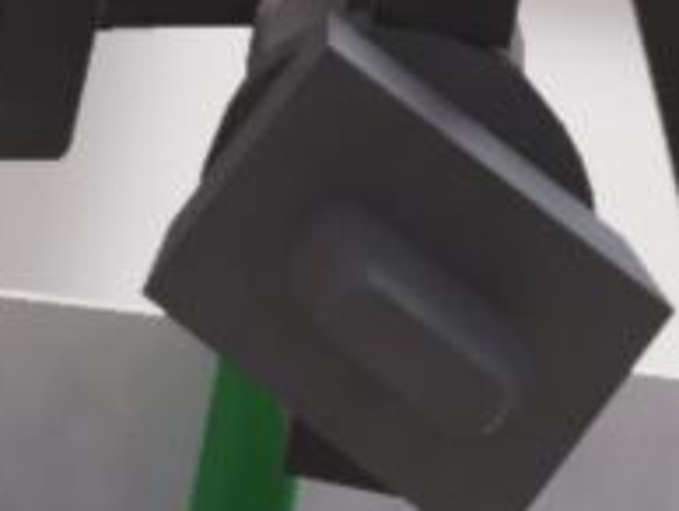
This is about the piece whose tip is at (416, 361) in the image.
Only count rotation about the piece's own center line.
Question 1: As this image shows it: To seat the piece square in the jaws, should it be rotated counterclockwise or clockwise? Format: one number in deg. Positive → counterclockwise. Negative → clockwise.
+26
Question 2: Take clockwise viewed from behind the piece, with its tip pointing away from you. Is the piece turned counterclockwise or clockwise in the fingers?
counterclockwise
